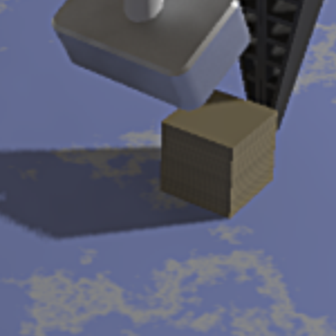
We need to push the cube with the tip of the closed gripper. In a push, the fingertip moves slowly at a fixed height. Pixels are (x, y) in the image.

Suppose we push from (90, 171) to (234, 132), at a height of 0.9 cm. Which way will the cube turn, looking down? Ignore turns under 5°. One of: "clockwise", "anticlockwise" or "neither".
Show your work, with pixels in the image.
In the image, it goes mostly right.
The center of mass is at (218, 151). Projected to the push's height, it's at (217, 169).
The push's line passes above the center of mass.
Pushing right, above the center of mass, turns it clockwise.
Answer: clockwise
